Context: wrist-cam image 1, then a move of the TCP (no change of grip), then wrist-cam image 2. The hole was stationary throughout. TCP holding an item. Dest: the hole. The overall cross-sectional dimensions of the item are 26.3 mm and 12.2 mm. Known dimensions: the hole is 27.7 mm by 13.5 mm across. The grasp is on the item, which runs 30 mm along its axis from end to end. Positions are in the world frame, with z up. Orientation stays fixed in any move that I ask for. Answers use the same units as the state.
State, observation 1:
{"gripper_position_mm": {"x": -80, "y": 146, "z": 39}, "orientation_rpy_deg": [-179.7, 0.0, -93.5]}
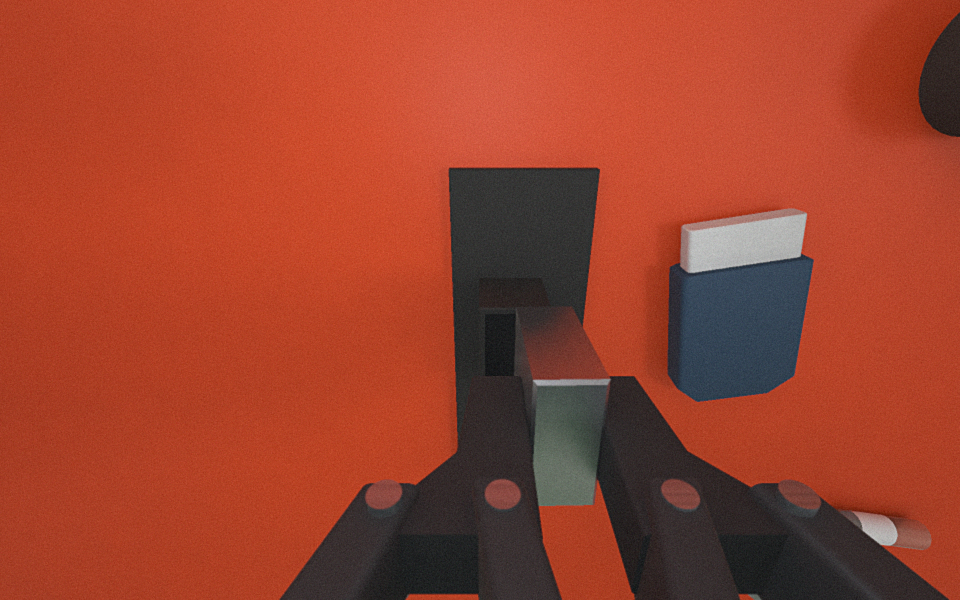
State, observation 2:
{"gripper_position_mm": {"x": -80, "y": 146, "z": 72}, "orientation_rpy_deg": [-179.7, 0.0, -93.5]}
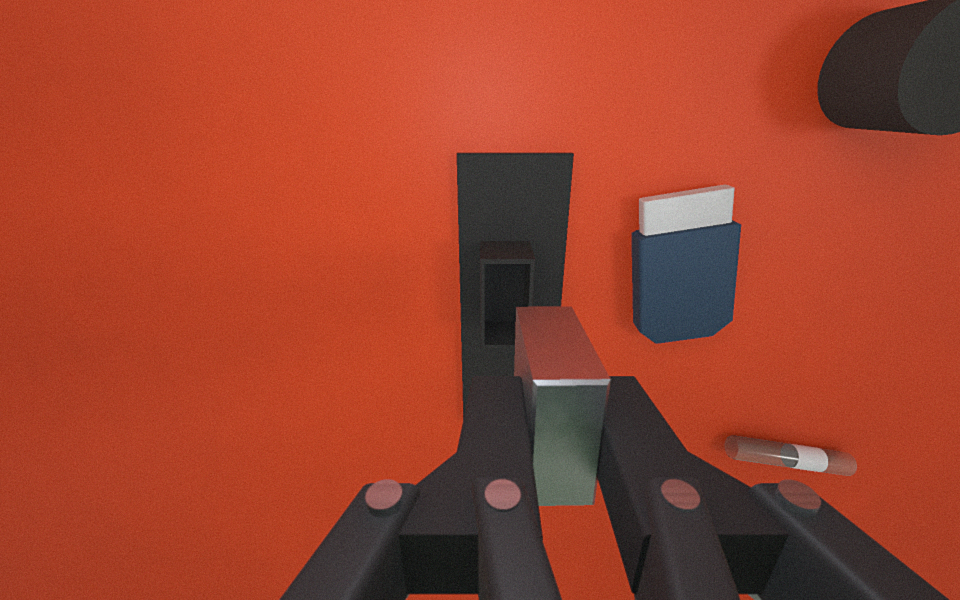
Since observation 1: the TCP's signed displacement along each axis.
{"x": 0, "y": 0, "z": 33}
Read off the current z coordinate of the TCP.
72
